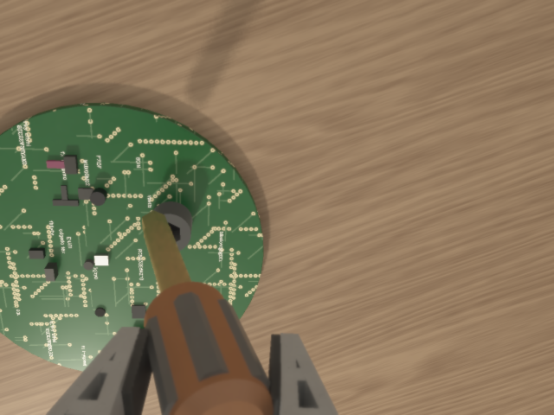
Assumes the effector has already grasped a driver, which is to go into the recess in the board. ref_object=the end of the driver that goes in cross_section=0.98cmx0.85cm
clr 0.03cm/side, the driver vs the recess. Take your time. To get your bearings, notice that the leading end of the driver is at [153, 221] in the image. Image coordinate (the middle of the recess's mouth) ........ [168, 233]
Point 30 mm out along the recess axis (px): [161, 271]
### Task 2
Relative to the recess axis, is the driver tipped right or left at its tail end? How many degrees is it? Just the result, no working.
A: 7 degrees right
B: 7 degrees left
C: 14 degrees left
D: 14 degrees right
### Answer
D
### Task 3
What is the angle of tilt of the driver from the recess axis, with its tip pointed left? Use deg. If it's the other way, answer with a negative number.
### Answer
+14
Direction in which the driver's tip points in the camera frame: [-0.34, -0.39, 0.85]
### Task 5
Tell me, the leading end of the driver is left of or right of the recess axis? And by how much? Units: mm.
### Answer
Left, 7 mm
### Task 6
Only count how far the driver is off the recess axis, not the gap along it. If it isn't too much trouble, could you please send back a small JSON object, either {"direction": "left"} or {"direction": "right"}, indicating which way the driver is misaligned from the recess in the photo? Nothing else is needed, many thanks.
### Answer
{"direction": "left"}
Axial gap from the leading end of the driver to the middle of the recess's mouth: 10 mm
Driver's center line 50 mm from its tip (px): [177, 290]
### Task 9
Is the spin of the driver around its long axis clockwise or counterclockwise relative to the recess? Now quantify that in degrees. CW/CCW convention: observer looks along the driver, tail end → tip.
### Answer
0 degrees
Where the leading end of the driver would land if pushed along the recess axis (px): [156, 210]
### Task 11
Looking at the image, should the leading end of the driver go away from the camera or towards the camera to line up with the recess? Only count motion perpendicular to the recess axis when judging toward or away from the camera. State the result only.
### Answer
Away
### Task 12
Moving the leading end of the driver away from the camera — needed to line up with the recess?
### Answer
Yes
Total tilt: 14 degrees
